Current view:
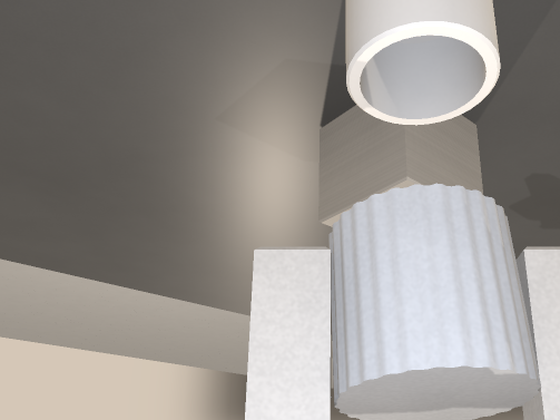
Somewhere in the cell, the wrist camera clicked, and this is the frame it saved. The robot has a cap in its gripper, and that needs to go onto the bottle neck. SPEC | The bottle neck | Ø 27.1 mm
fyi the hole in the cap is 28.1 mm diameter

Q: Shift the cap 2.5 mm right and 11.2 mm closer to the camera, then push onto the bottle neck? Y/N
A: No. Swing the cap's rear end 3° left and 6° farther from the camera, pivoting on its leading end. Then make that move, and push it straight on.
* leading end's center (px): (417, 237)
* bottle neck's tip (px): (422, 81)
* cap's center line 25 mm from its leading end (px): (432, 369)
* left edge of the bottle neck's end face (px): (350, 89)
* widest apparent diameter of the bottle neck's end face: 149 px
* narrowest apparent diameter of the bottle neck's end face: 96 px
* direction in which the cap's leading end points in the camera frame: [-0.03, -0.88, 0.46]
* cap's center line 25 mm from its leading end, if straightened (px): (424, 374)
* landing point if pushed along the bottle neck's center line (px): (410, 120)
